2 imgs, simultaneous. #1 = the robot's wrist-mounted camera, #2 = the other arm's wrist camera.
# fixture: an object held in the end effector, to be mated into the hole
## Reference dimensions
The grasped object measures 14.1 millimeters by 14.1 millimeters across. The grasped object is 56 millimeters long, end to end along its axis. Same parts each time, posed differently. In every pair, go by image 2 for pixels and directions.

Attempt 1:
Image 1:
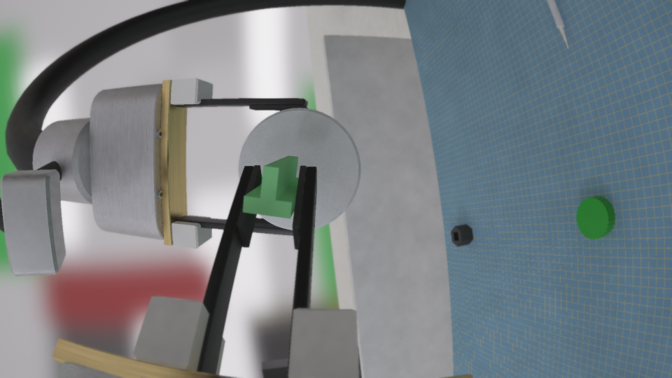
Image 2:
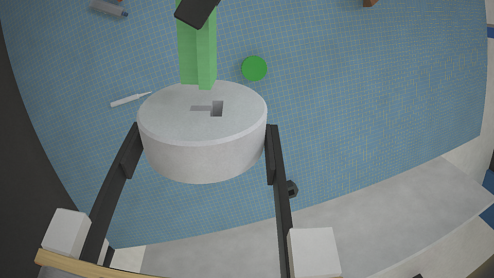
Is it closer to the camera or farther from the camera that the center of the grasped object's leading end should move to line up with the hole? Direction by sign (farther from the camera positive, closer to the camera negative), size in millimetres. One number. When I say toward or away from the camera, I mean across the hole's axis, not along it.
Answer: -3
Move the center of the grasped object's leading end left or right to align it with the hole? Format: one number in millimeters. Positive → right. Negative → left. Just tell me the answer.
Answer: +3
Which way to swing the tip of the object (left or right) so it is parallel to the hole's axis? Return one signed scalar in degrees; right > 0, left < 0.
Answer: 0
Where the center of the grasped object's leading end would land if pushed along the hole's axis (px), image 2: (199, 105)
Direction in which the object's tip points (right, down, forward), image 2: [-0.04, 0.81, 0.59]

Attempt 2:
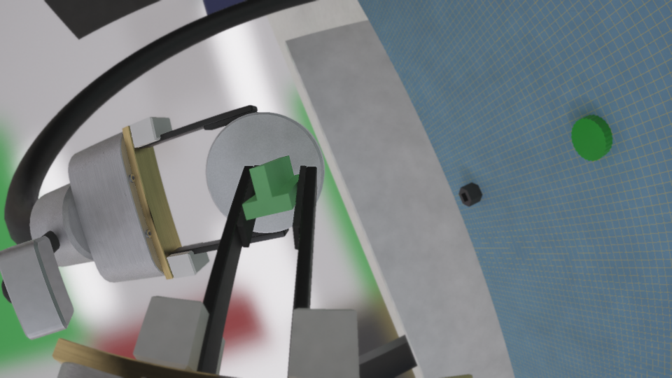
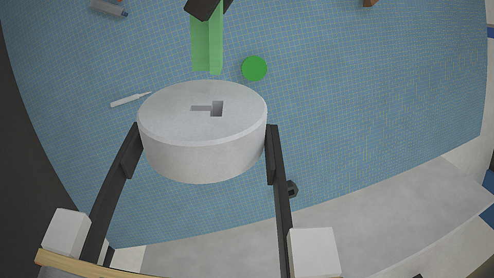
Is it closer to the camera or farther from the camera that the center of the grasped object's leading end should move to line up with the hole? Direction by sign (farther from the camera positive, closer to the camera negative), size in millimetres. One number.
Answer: -19
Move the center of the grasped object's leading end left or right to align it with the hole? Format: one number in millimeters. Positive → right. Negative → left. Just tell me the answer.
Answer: -1
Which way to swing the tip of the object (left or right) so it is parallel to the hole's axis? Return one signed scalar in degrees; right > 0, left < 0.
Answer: 0
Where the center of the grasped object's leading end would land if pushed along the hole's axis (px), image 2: (208, 90)
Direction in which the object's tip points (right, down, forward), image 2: [-0.04, 0.81, 0.59]
